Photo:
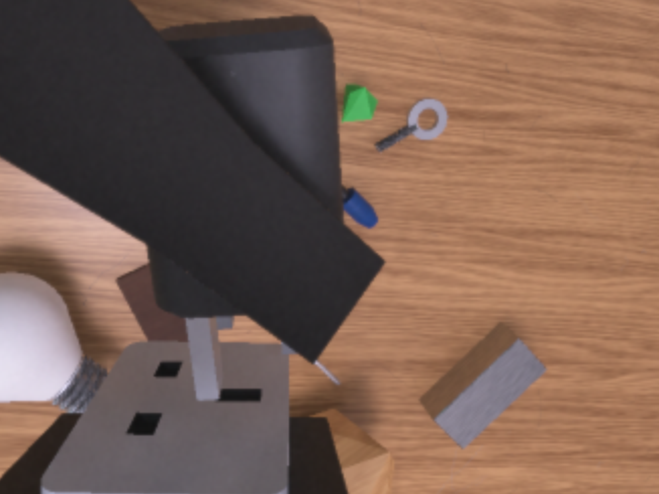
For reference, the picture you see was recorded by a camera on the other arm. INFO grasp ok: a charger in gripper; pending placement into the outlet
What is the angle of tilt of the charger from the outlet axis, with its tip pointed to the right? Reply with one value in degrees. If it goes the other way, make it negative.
+6
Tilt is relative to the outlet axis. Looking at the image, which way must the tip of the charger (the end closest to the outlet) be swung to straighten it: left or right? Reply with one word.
left
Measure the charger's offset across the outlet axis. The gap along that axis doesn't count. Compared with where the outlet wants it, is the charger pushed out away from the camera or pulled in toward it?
Pulled in
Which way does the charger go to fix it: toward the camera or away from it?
Away from the camera, 4.1 mm.
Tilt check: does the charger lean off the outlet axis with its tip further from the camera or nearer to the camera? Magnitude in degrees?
10 deg further
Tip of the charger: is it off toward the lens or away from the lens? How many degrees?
Away from the lens, 10°
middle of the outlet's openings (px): [203, 394]
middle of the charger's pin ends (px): [265, 351]
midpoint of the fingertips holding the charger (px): [274, 259]
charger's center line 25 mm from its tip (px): [253, 236]
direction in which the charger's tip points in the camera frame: [0.08, 0.96, 0.26]
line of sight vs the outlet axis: 62 deg
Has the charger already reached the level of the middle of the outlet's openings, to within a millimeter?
no
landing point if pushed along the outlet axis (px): [265, 402]
